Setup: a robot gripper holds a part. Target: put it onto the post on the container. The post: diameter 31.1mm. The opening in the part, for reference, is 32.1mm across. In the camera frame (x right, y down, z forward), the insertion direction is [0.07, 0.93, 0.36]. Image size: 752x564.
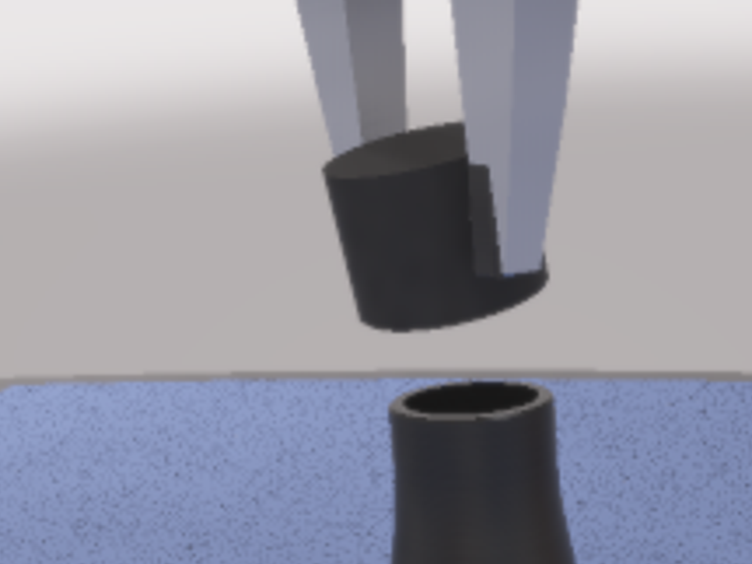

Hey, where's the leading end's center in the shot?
(453, 295)
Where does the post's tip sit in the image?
(471, 398)
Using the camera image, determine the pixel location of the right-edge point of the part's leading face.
(548, 276)
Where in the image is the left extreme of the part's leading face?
(359, 316)
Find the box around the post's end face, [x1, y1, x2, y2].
[391, 379, 551, 418]
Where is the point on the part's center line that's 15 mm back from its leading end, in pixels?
(436, 219)
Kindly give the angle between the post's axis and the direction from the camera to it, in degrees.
76
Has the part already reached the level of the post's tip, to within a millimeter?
no
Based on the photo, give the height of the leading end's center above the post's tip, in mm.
18.7
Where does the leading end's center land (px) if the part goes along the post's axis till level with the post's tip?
(460, 393)
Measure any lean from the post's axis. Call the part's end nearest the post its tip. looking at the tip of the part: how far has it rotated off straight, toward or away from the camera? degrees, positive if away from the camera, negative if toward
+8°
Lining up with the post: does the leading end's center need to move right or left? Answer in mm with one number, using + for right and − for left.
1.9
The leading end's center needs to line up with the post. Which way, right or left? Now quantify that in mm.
1.9 mm right
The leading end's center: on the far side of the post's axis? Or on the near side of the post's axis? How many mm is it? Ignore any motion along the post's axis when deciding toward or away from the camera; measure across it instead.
Can't tell exactly from this view: somewhere between 3.0 mm to the near side and 9.0 mm to the far side. I'd look again from closer, or from another side.
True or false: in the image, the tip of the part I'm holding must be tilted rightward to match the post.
False
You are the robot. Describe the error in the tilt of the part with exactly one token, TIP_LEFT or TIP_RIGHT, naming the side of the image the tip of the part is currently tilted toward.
TIP_RIGHT
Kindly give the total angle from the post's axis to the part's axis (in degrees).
11
